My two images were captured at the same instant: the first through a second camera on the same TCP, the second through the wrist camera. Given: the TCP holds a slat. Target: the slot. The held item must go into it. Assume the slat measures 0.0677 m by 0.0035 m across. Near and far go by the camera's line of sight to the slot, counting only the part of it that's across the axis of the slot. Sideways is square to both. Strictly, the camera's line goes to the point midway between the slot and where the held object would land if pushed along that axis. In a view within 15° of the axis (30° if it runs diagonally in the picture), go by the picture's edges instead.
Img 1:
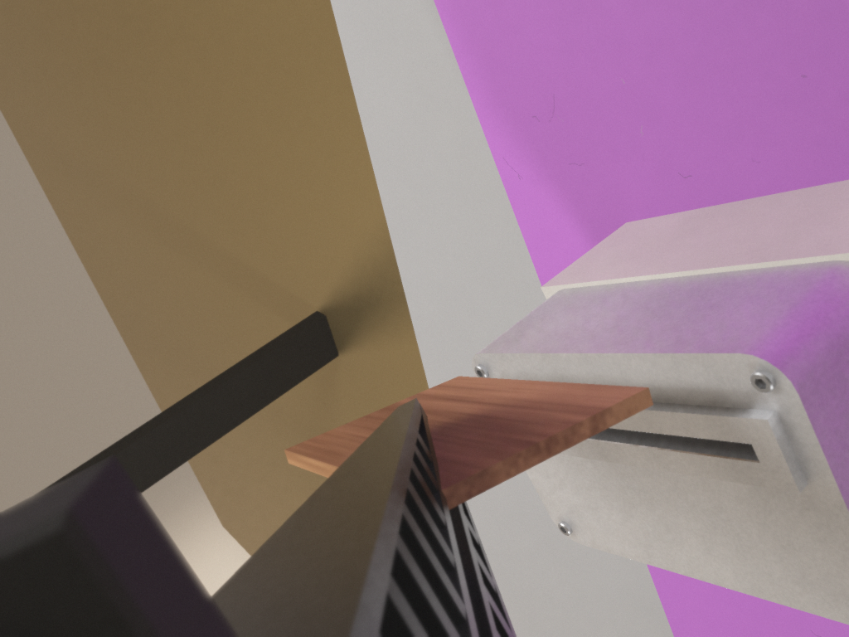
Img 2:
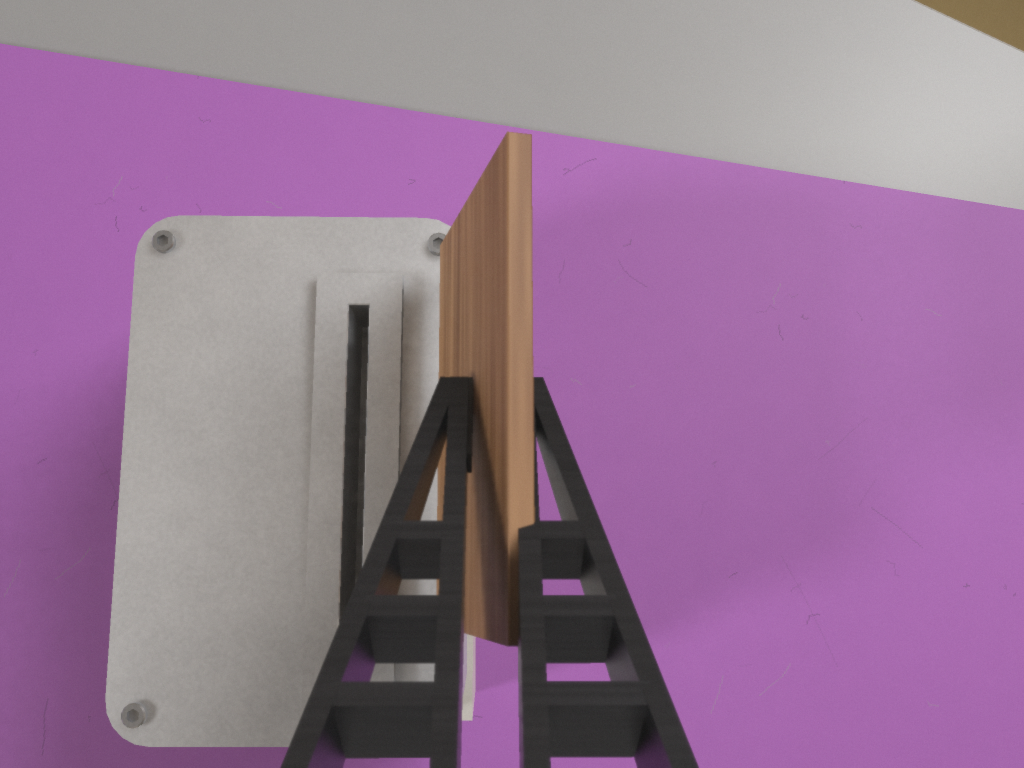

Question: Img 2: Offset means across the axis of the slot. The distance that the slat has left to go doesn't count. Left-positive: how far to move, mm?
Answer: 17.4 mm
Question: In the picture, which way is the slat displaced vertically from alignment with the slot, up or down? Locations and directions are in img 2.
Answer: Up
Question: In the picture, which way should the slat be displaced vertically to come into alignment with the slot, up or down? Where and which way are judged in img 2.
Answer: Down
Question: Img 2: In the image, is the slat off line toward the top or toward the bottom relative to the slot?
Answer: Toward the top
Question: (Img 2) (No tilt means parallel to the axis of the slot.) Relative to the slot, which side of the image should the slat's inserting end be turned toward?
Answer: Right
